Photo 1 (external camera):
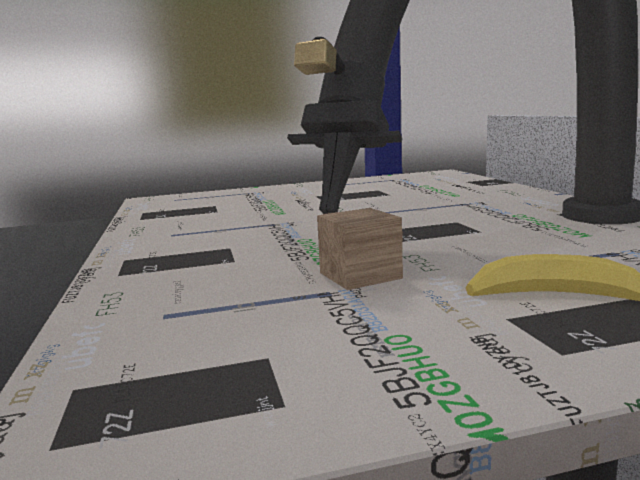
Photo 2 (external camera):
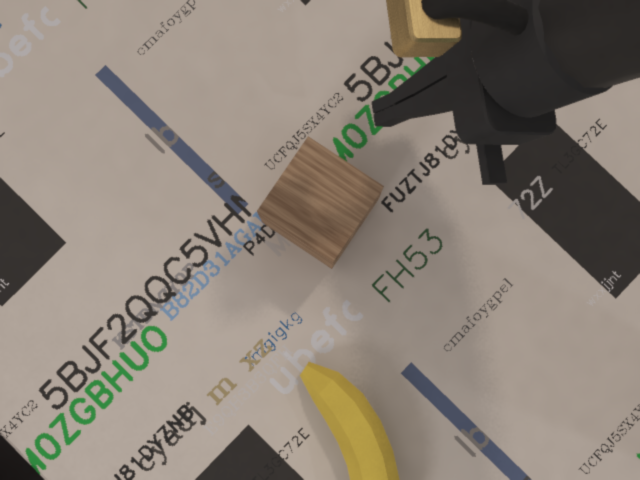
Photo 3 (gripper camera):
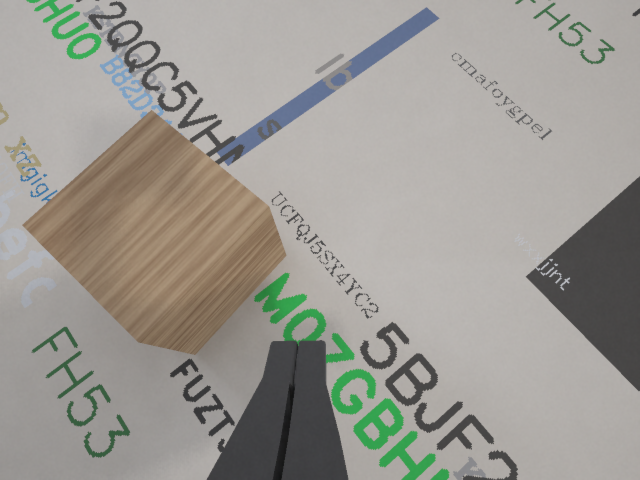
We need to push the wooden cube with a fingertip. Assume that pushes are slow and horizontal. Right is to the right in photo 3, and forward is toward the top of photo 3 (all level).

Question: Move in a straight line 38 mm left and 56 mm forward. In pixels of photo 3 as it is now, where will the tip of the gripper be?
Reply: (190, 192)

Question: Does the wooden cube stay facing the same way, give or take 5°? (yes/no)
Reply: no

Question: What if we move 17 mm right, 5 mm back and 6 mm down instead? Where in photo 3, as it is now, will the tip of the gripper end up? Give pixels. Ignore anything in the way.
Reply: (354, 378)

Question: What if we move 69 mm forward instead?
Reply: (301, 157)

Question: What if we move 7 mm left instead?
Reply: (274, 360)

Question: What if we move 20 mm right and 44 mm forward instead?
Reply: (362, 223)

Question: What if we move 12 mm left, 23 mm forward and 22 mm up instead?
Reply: (252, 268)

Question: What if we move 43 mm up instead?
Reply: (284, 349)

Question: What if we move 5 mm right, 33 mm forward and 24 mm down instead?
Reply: (317, 271)
